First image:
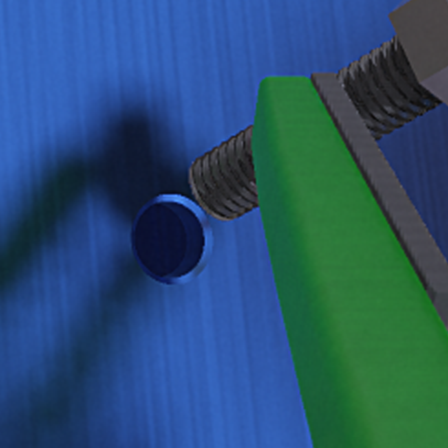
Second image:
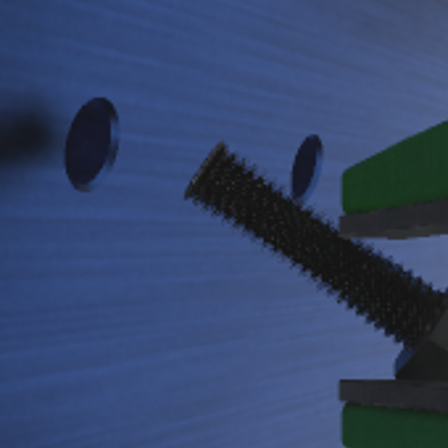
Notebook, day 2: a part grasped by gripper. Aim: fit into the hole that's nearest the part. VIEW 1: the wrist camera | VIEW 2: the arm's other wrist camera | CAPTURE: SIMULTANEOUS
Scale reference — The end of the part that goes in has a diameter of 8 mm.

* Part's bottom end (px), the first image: (212, 190)
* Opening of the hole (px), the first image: (172, 239)
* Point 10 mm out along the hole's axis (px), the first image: (210, 237)
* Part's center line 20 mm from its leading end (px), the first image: (354, 106)
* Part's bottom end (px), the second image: (201, 169)
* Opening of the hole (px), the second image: (93, 145)
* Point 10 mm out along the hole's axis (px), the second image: (169, 162)
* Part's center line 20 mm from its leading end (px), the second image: (351, 271)
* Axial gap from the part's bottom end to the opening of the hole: 11 mm
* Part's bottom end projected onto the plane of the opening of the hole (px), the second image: (117, 149)
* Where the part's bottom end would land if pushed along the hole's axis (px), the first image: (169, 196)
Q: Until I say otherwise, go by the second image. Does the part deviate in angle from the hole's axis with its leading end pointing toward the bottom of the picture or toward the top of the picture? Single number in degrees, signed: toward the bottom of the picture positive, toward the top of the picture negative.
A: -21
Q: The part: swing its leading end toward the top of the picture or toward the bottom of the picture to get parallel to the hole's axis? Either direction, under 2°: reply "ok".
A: Down
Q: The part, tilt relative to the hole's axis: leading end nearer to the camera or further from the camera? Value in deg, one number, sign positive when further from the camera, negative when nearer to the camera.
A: -23
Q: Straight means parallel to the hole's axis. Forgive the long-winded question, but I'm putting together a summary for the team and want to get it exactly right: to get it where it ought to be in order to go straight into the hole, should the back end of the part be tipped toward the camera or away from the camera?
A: Toward
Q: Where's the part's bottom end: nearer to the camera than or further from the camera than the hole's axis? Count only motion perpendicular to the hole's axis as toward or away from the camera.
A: Further
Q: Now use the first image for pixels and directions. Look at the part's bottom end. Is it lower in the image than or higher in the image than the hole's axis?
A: Higher
